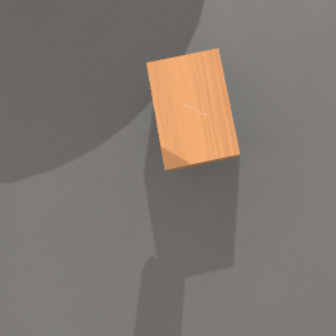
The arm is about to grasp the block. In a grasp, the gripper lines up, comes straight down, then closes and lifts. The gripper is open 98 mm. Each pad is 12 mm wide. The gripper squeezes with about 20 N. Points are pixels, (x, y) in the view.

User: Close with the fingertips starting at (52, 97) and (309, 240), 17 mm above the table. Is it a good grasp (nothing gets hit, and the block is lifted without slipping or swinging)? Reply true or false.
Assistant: false
